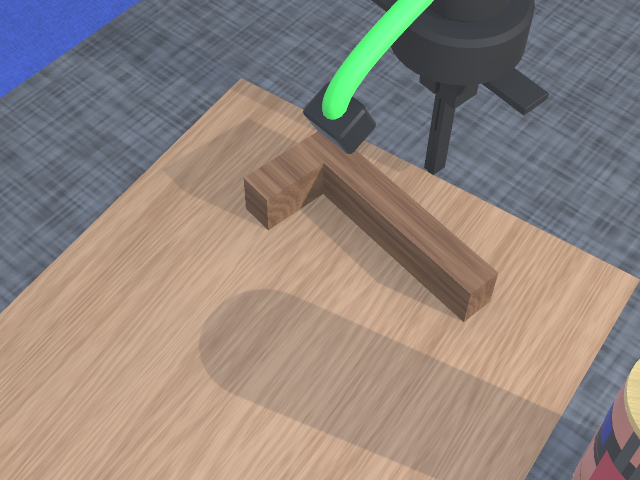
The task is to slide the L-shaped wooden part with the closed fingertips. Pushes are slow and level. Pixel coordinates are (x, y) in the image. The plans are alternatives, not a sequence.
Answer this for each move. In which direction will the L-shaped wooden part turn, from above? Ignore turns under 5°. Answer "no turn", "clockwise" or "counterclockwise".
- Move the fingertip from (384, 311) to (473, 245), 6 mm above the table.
counterclockwise
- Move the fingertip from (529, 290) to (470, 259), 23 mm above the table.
no turn
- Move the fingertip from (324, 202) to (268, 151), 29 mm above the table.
clockwise
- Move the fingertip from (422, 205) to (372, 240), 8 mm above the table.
clockwise
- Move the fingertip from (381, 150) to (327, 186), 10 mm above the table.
counterclockwise
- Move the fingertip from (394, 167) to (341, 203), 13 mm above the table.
counterclockwise
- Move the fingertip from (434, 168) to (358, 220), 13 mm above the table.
no turn
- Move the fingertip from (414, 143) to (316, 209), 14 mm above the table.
counterclockwise
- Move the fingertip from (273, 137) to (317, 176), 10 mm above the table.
no turn
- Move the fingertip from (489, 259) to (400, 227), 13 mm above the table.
clockwise
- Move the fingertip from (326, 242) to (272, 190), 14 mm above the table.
clockwise
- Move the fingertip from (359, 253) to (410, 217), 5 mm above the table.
counterclockwise
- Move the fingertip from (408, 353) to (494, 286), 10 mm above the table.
counterclockwise
